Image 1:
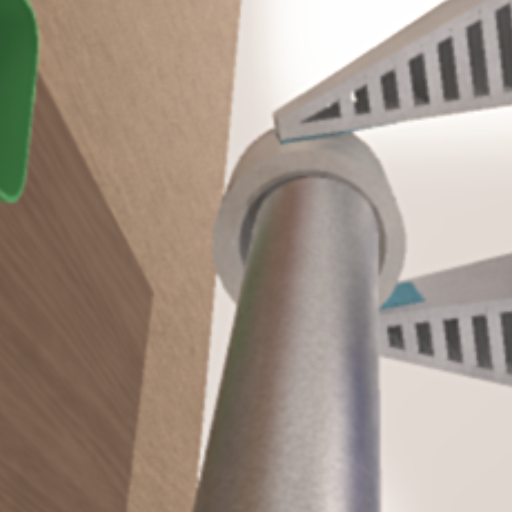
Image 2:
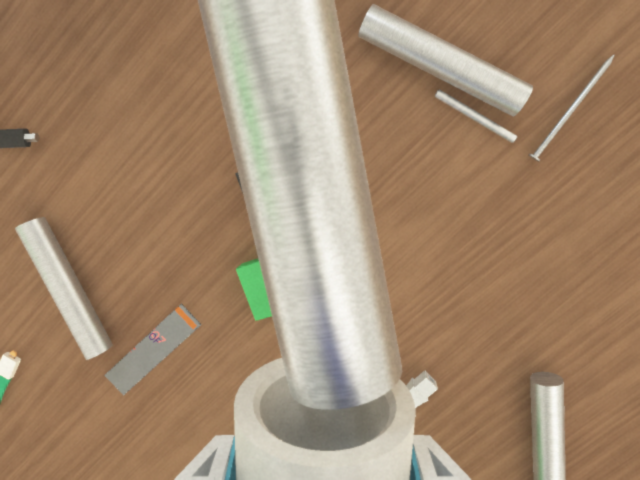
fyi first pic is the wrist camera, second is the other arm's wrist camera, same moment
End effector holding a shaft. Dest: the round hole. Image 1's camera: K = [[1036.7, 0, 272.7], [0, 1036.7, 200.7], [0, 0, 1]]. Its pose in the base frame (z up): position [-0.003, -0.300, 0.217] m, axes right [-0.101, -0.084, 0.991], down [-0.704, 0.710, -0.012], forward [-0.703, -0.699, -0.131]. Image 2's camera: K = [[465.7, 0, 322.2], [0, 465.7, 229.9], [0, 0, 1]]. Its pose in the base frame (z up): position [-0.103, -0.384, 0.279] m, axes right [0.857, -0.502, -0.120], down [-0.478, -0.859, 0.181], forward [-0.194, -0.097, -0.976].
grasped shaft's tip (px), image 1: (315, 233)
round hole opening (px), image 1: (309, 245)
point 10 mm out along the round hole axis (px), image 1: (309, 261)
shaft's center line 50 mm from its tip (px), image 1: (296, 424)
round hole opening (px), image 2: (324, 398)
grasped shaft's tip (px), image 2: (345, 375)
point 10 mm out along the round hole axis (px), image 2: (326, 351)
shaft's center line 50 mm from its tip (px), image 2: (286, 93)
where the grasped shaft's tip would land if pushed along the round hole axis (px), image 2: (343, 405)
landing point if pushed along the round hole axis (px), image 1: (315, 224)
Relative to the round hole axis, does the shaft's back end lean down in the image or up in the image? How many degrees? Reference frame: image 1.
down, 14°
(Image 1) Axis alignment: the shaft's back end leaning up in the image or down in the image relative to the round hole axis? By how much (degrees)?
down, 14°
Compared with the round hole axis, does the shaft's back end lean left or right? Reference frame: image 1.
left
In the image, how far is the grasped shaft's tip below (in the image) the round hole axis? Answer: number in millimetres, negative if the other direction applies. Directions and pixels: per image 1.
-3.8
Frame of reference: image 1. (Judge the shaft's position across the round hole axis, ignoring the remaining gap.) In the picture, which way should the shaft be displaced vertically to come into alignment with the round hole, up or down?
Down
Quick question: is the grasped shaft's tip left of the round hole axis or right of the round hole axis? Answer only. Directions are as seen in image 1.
right
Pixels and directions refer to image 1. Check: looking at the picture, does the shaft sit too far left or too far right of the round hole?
Too far right
